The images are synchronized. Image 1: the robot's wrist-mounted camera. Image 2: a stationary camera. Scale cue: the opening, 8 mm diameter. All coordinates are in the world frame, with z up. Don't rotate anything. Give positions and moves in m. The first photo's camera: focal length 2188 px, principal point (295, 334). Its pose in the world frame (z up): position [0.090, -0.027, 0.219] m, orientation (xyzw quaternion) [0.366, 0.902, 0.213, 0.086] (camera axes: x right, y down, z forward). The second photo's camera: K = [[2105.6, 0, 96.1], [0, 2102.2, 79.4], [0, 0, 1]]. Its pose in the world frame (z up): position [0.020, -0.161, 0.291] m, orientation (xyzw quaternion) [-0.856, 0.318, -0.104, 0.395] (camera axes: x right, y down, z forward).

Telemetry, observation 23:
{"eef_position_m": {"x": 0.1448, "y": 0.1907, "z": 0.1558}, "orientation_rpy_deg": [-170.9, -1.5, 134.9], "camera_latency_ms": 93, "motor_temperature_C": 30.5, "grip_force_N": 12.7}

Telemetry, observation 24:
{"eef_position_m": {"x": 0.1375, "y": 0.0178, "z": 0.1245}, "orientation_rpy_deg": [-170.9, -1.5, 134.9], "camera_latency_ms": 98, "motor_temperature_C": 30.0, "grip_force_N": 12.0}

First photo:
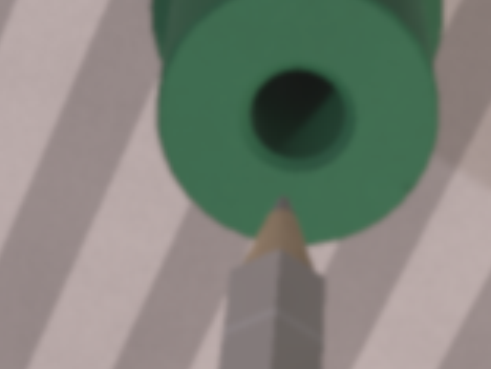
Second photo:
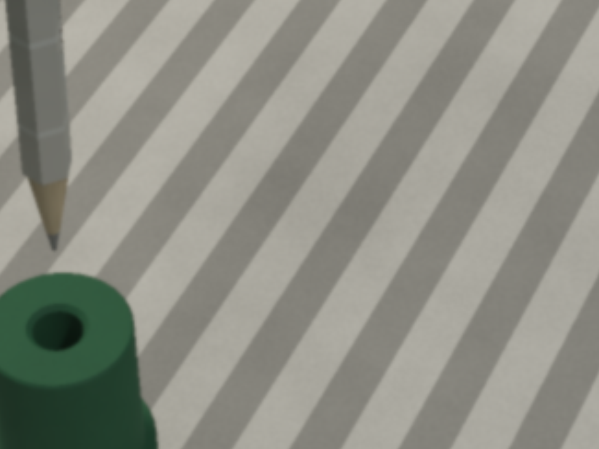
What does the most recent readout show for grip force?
12.0 N

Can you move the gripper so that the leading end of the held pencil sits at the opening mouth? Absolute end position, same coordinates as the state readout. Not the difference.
{"x": 0.1368, "y": 0.0186, "z": 0.1071}
